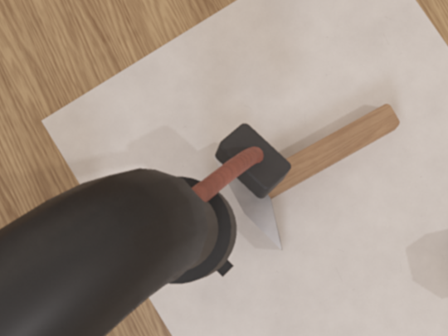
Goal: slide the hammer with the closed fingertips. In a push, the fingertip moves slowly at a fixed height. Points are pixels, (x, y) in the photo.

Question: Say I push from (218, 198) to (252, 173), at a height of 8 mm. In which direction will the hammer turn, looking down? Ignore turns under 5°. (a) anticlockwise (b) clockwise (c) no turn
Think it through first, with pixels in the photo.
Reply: In the photo, it goes mostly right.
The center of mass is at (255, 187).
The push's line passes above the center of mass.
Pushing right, above the center of mass, turns it clockwise.
Answer: b
